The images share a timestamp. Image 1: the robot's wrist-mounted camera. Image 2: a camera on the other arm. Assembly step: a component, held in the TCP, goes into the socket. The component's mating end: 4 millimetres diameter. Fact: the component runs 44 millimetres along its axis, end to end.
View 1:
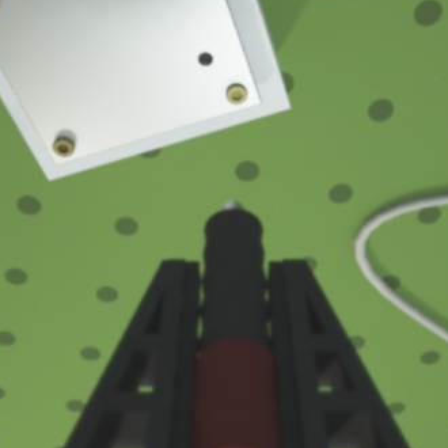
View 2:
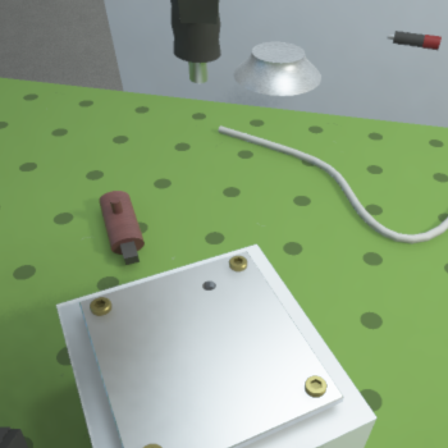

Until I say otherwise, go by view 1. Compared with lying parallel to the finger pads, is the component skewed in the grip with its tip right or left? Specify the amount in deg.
0 deg
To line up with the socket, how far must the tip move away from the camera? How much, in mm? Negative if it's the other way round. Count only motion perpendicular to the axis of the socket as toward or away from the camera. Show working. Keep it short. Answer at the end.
View 1: tip at [233, 209], socket at [205, 59]
View 2: tip at [198, 79], socket at [209, 285]
Let g be the gap along the axis, d the offset away from view 1's camera, and s the offset to the right in view 1
s ≈ 5.1 mm
In view 1 it looks 25.8 mm out along the axis: 0.39 g + 0.92 d - 0.04 s = 25.8
In view 2 it looks 44.8 mm out along the axis: 0.69 g - 0.02 d + 0.72 s = 44.8
Solving: g = 59.7 mm, d = 3.0 mm
Final answer: -3.0
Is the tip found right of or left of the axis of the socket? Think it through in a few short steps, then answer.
Tip at [233, 209], socket at [205, 59]
Gap along the axis ≈ 59.6 mm
Pushed straight in, it lands at [225, 68]
Its miss has a component of 19.5 px right
Scale that way ≈ 3.83 px/mm
Offset = 19.5 / 3.83 = 5.1 mm
Final answer: right
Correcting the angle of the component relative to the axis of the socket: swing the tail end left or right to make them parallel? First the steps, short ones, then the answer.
Tip at [233, 209]
30 mm back along its center line: [235, 361]
If it were straight, that would be at [241, 354]
The difference has a component of 6.5 px left
At about 7.77 px/mm, that's 6.5 / 7.77 = 0.8 mm
Its tail end leans asin(0.8 / 30) = 2° that way, so its tip points right
Final answer: right
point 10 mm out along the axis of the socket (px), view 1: [205, 75]
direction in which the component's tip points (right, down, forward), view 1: [0.00, -0.51, 0.86]
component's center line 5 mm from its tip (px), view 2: [197, 55]
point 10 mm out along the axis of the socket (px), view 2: [206, 262]
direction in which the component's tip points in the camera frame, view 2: [-0.09, 0.63, 0.78]
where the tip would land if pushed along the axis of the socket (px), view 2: [216, 273]
